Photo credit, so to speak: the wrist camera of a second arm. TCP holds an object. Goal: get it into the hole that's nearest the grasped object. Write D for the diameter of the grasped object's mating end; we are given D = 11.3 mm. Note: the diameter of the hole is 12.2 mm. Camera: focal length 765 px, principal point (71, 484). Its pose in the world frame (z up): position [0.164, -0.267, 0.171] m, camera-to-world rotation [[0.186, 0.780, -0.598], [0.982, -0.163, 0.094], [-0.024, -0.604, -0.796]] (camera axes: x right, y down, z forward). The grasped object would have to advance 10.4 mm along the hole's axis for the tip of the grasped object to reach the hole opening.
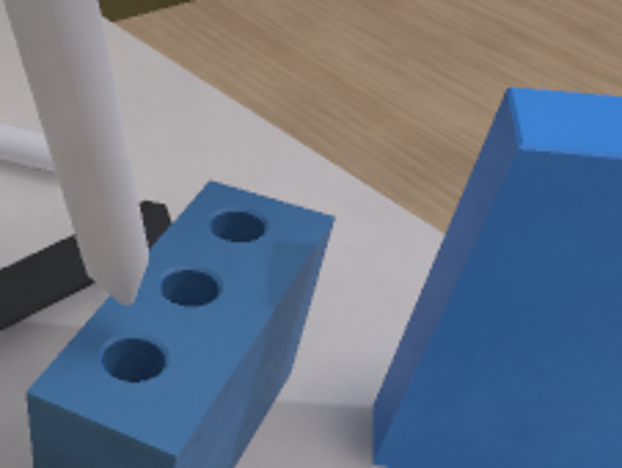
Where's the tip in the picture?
(127, 299)

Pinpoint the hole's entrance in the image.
(133, 356)

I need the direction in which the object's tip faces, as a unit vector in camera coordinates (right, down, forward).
[0.23, 0.47, 0.85]

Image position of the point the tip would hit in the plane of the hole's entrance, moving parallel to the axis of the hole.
(125, 341)

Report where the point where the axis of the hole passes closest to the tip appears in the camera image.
(136, 314)

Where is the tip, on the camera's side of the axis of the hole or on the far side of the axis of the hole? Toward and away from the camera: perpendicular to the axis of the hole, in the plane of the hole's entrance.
Far side

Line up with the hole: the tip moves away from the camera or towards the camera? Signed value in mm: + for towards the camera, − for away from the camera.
+4.1

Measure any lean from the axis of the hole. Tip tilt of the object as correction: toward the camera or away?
As correction, the tip should be tilted 9.1° toward the camera.

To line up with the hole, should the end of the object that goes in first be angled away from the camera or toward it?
toward

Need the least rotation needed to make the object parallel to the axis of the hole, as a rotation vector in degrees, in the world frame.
[-14, -6, 0]

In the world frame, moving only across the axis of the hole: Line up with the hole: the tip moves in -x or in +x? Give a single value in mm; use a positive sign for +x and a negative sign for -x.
+4.4

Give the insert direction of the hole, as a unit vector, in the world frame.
[0.00, 0.00, -1.00]

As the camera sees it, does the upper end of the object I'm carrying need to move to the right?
Yes

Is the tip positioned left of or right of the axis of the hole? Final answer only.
Left

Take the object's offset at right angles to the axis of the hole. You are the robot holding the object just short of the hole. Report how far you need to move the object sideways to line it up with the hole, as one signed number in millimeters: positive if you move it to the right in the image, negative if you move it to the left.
+1.8 mm
